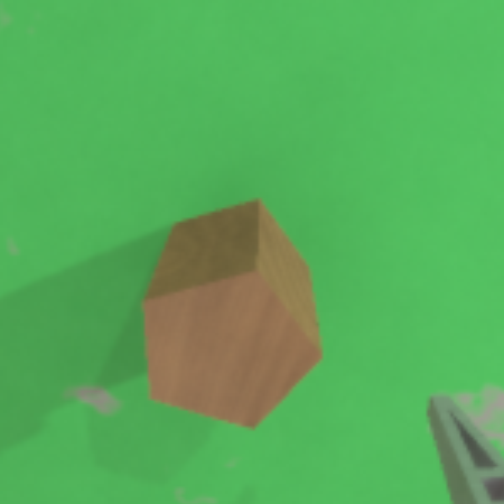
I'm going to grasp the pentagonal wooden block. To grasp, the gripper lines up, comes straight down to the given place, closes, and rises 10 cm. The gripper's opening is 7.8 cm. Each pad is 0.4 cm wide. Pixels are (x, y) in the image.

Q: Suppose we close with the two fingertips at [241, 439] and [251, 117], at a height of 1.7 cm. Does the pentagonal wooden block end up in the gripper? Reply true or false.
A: true
